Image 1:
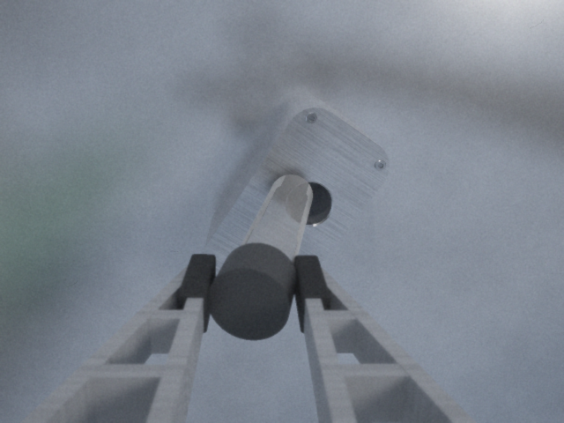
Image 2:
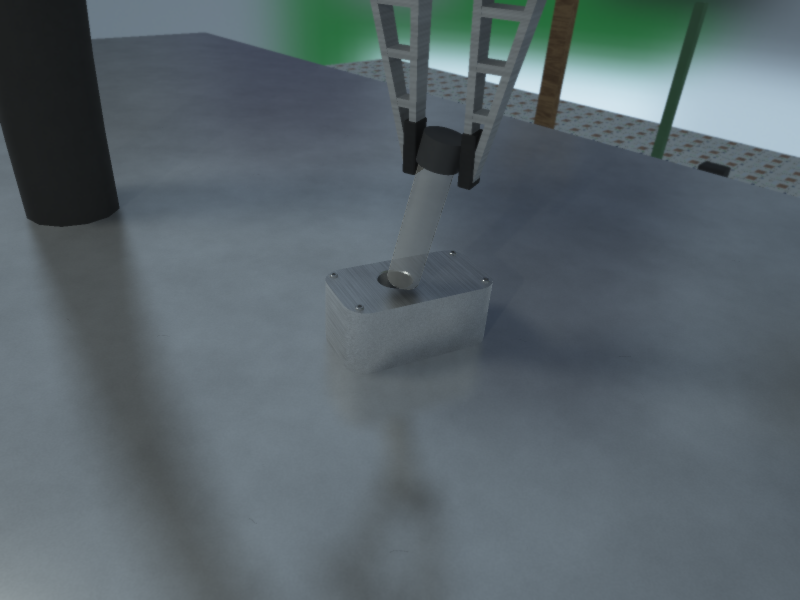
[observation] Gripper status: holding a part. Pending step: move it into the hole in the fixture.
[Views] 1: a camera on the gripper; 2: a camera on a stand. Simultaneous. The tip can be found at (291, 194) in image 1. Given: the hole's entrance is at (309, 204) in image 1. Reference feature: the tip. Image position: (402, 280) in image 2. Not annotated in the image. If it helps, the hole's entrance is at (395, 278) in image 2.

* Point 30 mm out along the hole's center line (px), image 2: (398, 221)
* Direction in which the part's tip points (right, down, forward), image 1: [0.15, -0.37, 0.92]
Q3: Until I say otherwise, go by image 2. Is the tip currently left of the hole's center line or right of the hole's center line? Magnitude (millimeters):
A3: Right, 3.6 mm
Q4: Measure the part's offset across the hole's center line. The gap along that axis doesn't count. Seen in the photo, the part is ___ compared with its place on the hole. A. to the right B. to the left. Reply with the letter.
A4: A
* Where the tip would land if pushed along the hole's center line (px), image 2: (402, 287)
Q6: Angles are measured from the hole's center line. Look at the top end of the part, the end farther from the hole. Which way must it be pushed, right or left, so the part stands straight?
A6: Left
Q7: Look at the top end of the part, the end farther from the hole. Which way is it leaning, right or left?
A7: Right
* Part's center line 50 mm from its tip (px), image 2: (431, 185)
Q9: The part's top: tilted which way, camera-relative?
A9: Toward the camera.
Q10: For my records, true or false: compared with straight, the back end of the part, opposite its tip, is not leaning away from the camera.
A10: True
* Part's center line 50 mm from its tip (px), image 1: (266, 257)
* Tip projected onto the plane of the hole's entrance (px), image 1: (291, 190)
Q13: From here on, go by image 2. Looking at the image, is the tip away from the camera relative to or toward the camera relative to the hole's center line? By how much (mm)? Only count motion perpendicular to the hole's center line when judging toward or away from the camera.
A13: Toward, 8.1 mm
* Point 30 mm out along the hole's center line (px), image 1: (319, 237)
